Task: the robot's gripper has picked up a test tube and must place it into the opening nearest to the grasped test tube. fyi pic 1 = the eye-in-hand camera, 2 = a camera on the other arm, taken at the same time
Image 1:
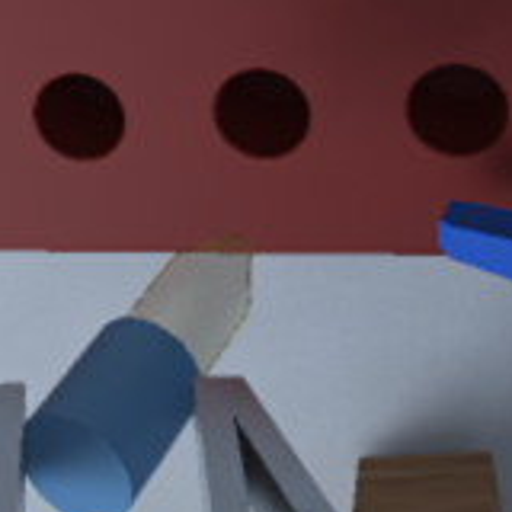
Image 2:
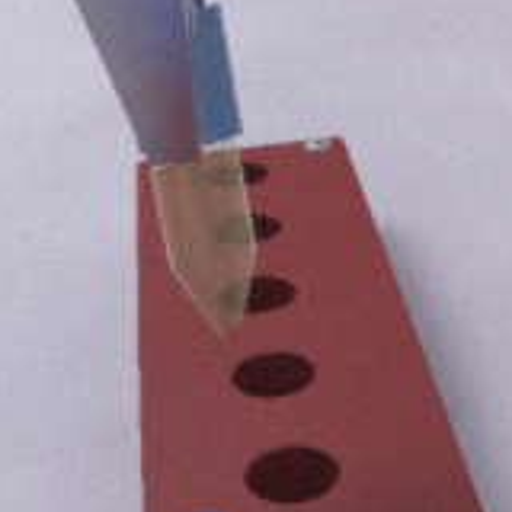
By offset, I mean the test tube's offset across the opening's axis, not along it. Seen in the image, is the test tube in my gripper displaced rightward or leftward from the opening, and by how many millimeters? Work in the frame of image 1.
Rightward, 2.0 mm

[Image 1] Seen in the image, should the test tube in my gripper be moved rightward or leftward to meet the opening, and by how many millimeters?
Leftward, 2.0 mm

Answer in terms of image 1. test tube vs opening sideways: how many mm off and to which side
2.0 mm, right

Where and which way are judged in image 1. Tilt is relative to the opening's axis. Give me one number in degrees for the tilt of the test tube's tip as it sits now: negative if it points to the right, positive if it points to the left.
-14°

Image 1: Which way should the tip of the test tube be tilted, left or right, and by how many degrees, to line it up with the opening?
Left, 14 degrees

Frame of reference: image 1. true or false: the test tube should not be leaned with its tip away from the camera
false

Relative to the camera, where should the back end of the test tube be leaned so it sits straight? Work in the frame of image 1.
Toward the camera

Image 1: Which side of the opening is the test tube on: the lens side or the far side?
the far side

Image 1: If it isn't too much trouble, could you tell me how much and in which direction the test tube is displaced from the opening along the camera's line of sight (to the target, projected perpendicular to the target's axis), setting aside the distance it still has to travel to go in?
5.2 mm away from the camera
